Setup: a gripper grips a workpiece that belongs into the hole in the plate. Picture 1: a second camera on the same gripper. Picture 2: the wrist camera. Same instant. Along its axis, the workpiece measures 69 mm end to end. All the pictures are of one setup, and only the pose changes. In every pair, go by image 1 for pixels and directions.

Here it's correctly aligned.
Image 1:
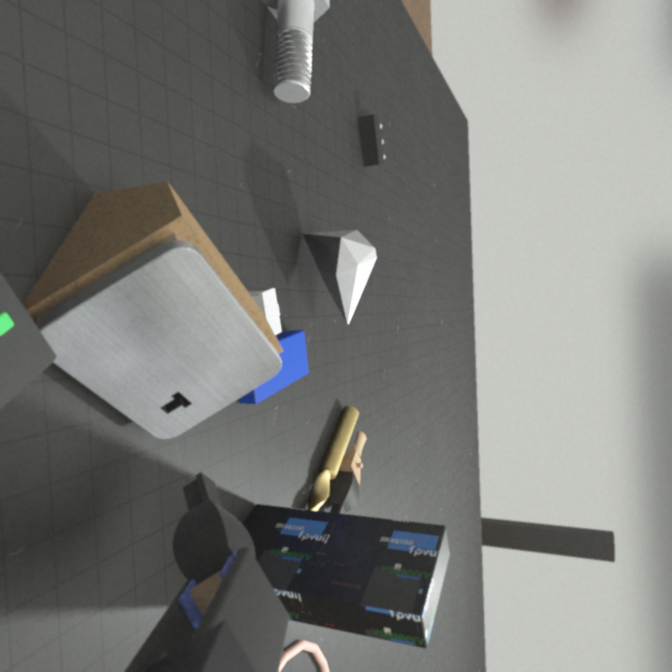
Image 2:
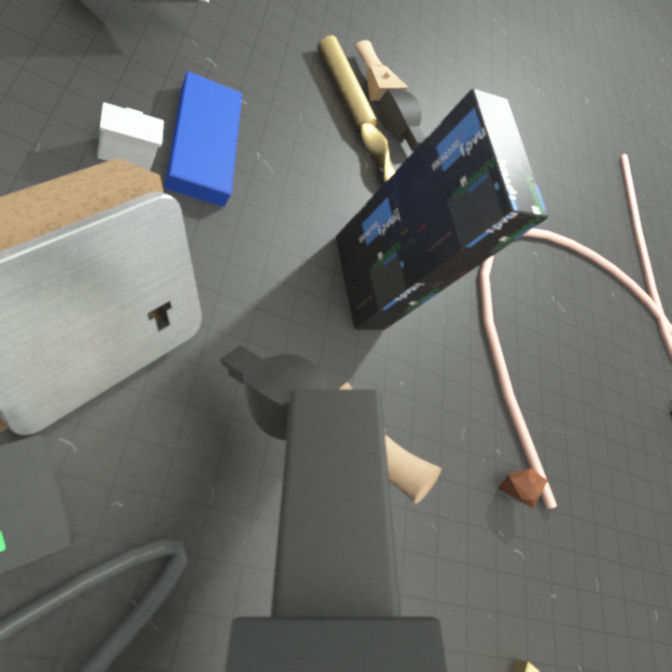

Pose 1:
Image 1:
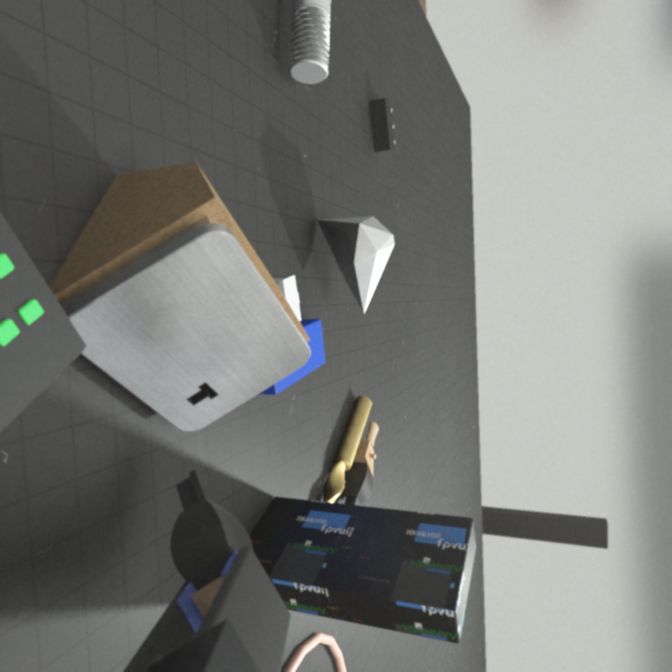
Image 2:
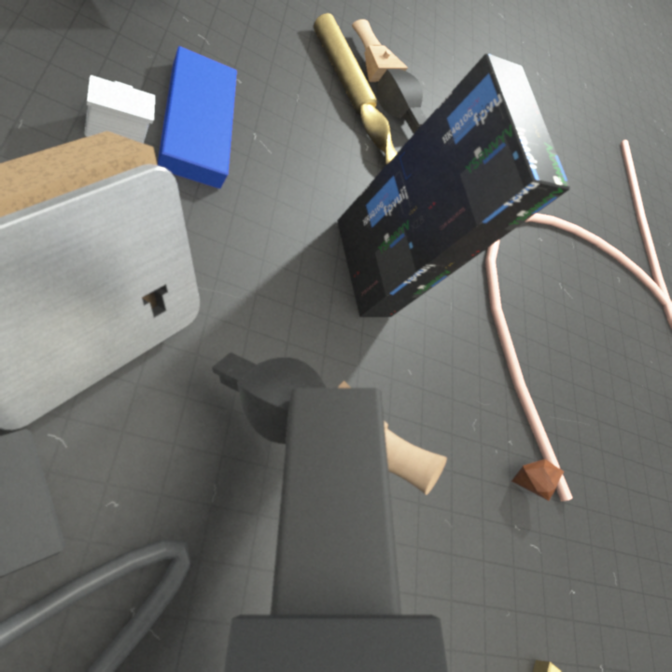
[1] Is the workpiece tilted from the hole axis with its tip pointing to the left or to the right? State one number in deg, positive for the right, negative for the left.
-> -2

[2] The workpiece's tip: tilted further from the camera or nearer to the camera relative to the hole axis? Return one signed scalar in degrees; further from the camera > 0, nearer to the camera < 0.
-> -4

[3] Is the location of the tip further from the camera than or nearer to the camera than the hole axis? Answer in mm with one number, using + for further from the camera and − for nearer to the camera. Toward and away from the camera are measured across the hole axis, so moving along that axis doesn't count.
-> 3.5

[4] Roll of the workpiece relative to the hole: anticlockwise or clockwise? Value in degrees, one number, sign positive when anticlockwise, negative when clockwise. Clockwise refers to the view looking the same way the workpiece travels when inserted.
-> 0

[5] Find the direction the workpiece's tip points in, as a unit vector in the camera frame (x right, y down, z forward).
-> [-0.44, -0.68, 0.58]

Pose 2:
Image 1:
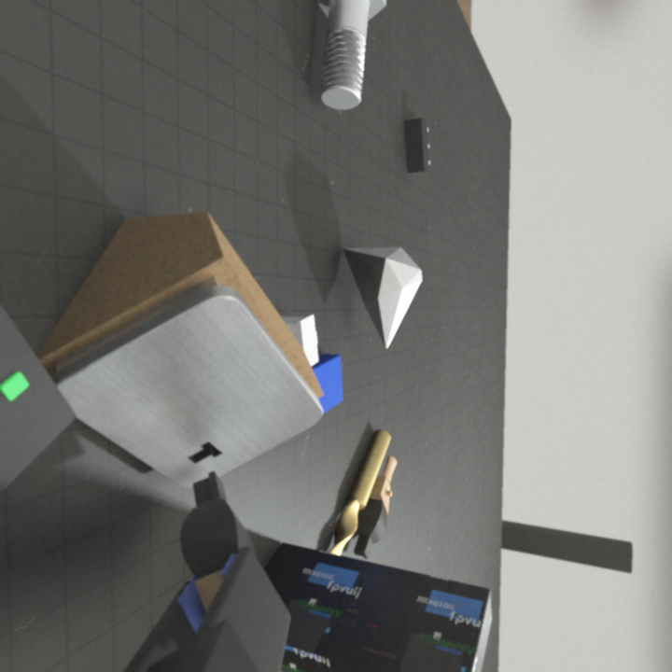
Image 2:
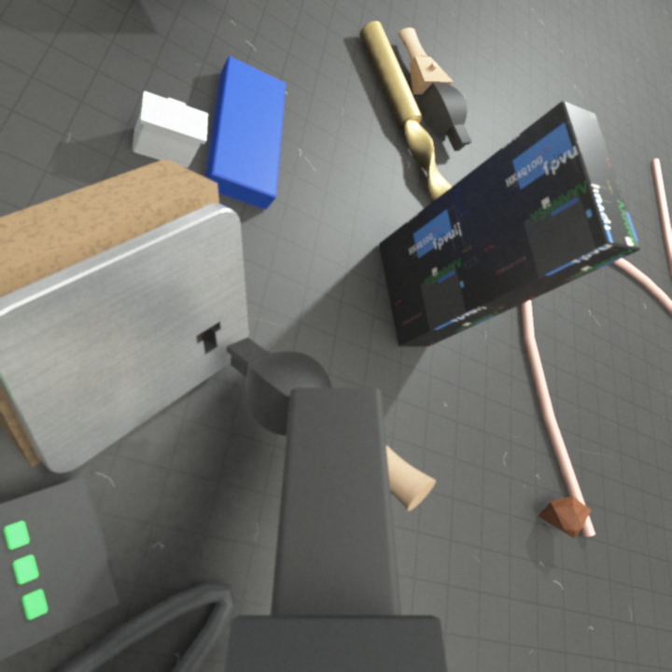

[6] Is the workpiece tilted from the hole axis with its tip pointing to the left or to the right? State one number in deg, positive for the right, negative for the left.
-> 1

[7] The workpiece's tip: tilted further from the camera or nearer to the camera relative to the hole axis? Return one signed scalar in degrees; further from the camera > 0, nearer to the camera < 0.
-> 3

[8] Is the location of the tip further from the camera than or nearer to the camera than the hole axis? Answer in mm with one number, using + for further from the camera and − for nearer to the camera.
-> 3.9

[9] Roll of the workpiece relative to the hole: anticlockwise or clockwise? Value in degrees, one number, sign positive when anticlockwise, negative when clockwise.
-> -11

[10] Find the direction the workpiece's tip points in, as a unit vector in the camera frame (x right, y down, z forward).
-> [-0.32, -0.63, 0.71]

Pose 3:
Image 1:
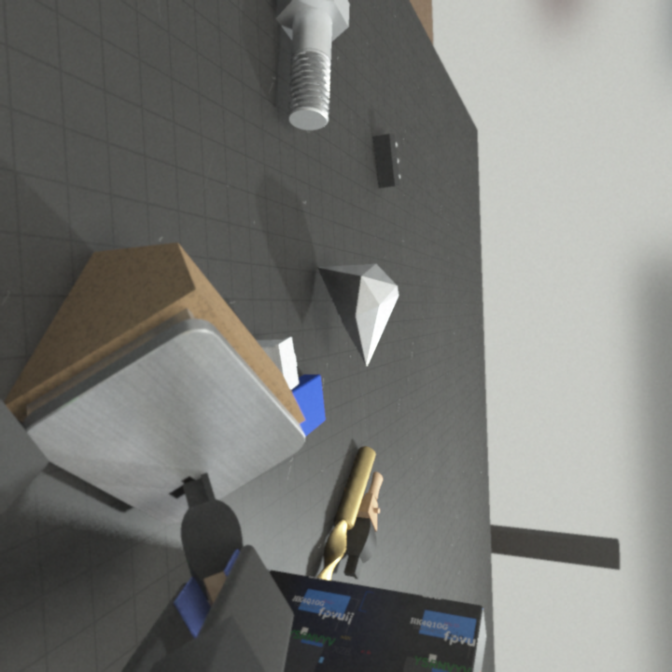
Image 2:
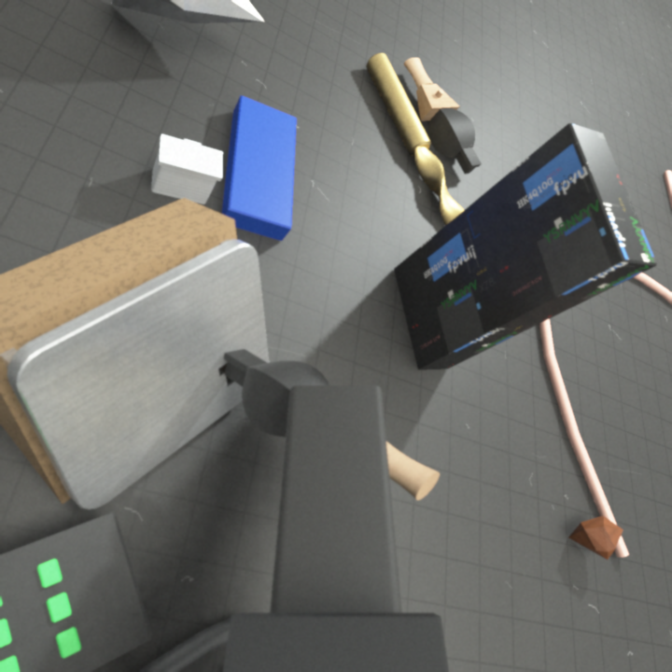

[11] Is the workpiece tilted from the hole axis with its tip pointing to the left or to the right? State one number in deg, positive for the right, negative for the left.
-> 0

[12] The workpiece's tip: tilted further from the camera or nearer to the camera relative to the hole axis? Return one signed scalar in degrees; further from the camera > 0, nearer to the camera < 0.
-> 0

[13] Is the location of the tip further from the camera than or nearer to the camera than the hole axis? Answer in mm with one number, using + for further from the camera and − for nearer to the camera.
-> -1.2

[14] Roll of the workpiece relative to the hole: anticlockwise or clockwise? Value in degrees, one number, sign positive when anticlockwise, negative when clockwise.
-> -25

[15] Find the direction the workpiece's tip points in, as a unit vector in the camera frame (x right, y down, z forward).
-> [-0.40, -0.63, 0.66]

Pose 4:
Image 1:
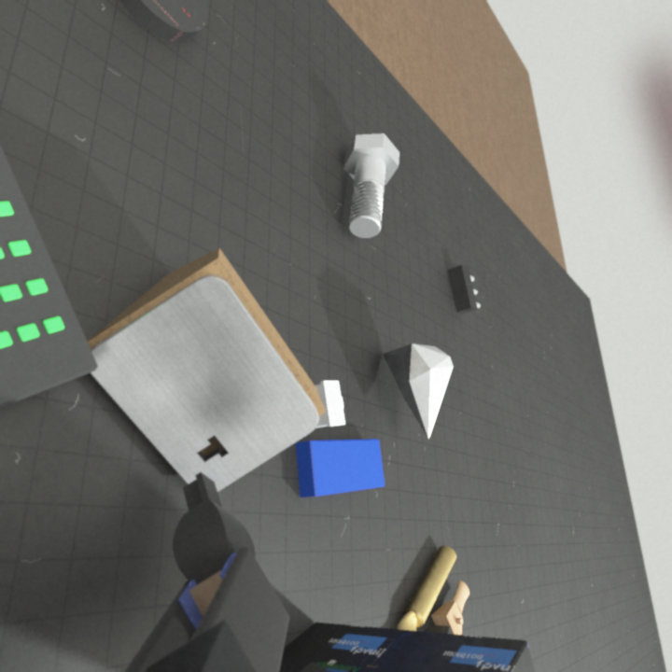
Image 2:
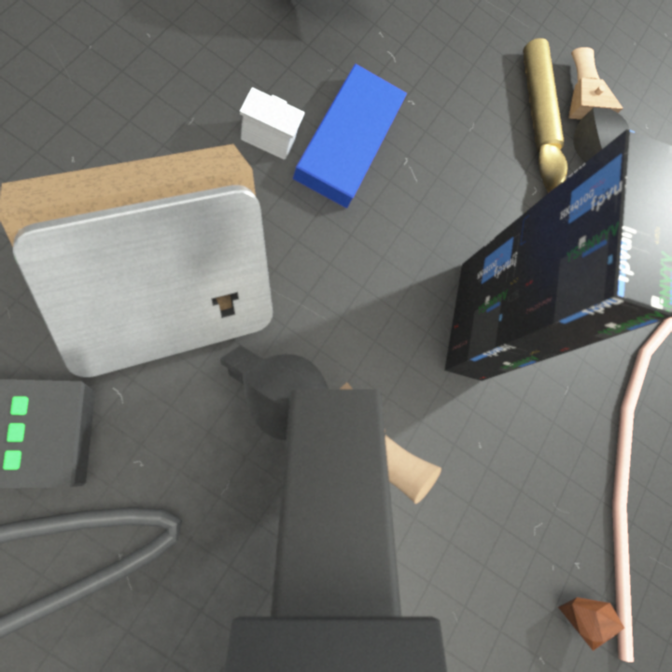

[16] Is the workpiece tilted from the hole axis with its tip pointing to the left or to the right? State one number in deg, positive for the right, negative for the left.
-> -17

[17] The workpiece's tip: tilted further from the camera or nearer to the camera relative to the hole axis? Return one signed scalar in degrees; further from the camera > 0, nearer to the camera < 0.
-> -22

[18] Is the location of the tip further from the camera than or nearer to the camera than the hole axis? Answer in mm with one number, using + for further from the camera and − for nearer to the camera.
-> -3.8

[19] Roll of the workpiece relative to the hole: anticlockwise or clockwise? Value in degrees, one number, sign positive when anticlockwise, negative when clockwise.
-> -2

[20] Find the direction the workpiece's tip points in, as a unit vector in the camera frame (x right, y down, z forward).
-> [-0.40, -0.63, 0.66]

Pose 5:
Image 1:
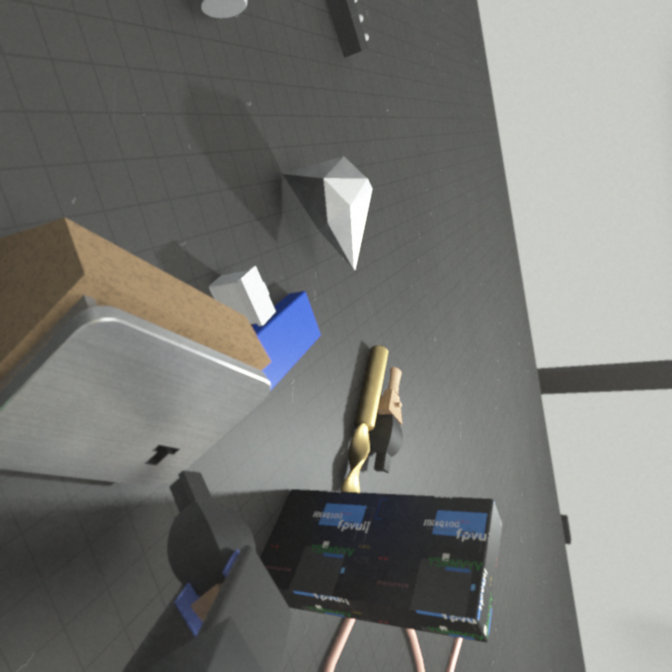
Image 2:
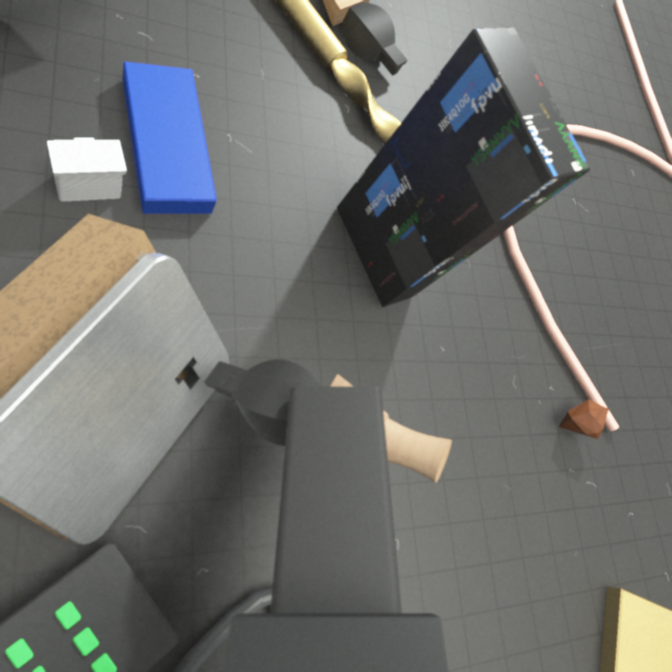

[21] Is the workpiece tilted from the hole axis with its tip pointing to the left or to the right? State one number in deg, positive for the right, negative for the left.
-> -2

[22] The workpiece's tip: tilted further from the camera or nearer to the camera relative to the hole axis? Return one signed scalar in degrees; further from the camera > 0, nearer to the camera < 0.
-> -3

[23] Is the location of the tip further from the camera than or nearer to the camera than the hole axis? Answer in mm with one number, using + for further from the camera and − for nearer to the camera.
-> -1.6

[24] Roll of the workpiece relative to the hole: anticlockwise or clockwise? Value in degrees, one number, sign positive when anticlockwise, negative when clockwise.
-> -2

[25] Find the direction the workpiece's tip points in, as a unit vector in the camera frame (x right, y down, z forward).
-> [-0.50, -0.71, 0.50]
